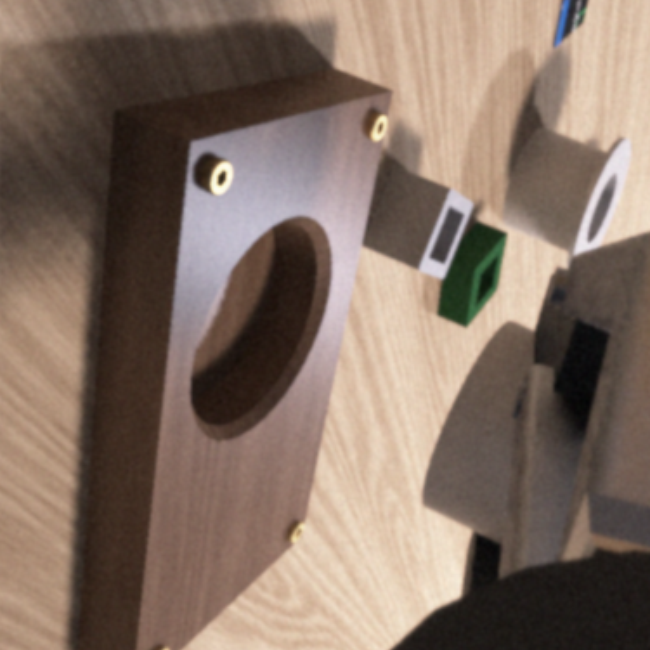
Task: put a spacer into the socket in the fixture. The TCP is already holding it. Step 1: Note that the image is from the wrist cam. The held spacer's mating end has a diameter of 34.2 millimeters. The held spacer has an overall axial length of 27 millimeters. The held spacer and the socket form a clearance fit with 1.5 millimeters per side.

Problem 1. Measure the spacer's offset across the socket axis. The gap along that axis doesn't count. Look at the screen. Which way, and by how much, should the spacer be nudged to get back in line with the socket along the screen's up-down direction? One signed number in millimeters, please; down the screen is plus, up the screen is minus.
+0.9 mm
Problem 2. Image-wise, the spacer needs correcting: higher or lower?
Lower
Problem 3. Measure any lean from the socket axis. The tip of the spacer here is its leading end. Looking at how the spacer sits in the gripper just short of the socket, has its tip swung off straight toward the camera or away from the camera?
Its tip has swung 3° toward the camera.
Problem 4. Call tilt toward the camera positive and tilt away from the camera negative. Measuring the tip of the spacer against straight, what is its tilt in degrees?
+3°
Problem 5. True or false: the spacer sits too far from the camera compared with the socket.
True
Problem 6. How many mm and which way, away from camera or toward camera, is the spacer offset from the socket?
1.2 mm away from the camera.
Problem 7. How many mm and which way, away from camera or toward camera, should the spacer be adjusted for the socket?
1.2 mm toward the camera.
